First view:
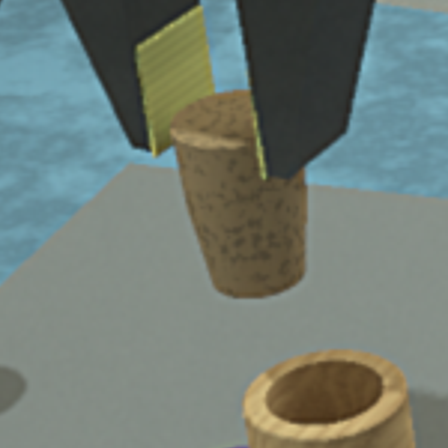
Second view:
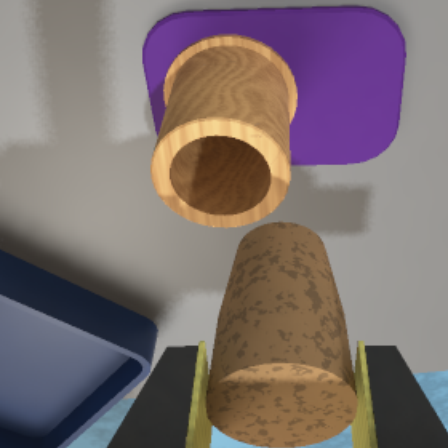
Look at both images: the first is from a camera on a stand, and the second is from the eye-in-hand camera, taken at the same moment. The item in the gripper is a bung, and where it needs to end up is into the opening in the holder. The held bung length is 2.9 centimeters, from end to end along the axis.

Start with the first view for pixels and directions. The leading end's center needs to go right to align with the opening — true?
yes
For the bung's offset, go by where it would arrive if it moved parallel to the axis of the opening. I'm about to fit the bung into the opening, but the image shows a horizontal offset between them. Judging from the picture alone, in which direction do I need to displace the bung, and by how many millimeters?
Right, 7.9 mm.
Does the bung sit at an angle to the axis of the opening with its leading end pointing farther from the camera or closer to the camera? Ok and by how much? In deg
0°
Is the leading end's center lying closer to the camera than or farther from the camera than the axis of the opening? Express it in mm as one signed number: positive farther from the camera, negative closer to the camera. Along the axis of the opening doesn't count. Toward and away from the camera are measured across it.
9.3
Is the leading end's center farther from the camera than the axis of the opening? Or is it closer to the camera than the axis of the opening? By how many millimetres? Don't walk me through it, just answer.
9.3 mm farther
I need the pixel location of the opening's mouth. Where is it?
(324, 392)
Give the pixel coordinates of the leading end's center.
(259, 275)
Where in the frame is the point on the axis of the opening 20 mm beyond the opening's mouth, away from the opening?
(309, 289)
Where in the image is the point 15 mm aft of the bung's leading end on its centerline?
(246, 195)
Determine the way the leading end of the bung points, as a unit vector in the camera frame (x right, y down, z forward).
[0.07, 0.88, 0.47]
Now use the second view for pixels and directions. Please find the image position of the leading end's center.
(281, 254)
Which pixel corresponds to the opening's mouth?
(220, 177)
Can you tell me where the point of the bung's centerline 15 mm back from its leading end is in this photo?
(281, 324)
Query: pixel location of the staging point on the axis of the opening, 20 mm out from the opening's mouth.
(211, 249)
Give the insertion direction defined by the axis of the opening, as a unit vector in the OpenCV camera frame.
[-0.01, -0.61, 0.79]
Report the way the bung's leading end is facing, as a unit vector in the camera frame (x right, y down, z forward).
[-0.01, -0.61, 0.79]
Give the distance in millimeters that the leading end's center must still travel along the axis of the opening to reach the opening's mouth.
18.8 mm
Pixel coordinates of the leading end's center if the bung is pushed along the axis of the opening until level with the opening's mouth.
(281, 187)
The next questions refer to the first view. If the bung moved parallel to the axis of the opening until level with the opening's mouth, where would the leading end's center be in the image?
(273, 370)
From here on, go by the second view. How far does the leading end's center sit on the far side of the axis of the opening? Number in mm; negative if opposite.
1.5
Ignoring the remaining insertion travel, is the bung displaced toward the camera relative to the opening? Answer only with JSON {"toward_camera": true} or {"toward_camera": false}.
{"toward_camera": false}
